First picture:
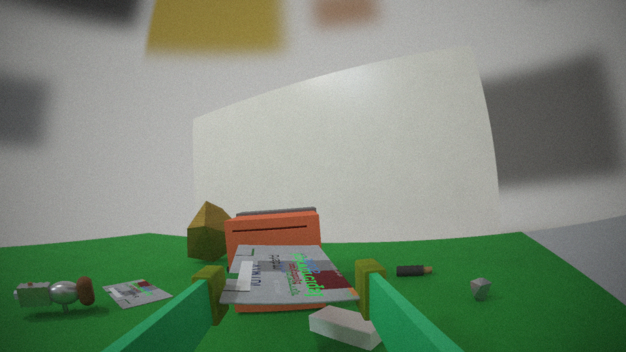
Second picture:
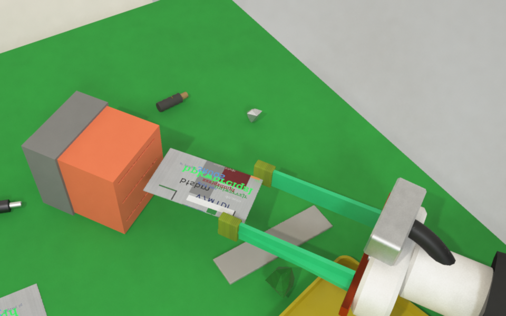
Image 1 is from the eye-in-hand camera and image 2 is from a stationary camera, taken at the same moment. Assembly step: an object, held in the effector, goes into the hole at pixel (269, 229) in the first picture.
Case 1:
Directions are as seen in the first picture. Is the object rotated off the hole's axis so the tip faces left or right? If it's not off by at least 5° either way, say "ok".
Left

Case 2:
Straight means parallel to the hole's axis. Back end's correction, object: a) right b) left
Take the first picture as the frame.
b

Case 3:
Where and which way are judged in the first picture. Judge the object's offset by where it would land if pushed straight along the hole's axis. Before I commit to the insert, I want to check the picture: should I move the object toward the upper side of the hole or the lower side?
Move it toward the upper side in the picture.

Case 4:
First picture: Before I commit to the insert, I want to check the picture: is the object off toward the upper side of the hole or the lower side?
It's off toward the lower side in the picture.

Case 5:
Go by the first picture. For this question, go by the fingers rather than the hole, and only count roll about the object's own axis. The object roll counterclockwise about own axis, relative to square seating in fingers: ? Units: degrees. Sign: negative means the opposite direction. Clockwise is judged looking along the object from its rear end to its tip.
-5

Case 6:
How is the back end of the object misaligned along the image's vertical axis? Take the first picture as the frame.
Tilted down

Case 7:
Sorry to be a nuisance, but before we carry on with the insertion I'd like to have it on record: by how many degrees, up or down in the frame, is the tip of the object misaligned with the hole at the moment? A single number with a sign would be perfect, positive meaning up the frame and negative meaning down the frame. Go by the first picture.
+4°

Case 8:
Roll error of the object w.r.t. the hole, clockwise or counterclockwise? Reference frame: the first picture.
Clockwise

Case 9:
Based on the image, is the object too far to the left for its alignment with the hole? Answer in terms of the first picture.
No

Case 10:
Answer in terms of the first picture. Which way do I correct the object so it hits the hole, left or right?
left
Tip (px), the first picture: (278, 245)
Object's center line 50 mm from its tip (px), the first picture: (284, 271)
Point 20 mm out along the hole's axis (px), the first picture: (266, 233)
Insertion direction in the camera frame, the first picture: [-0.05, 0.07, 1.00]
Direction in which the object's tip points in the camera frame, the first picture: [-0.17, -0.01, 0.99]
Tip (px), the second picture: (157, 168)
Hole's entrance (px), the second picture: (137, 160)
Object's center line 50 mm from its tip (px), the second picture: (212, 187)
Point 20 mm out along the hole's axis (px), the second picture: (158, 168)
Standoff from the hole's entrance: 14.0 mm
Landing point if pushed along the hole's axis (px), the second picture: (142, 162)
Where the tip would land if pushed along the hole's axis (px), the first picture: (279, 242)

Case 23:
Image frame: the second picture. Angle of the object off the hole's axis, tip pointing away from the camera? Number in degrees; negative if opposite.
-7

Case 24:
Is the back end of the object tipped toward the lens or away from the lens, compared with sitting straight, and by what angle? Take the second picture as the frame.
Away from the lens, 7°
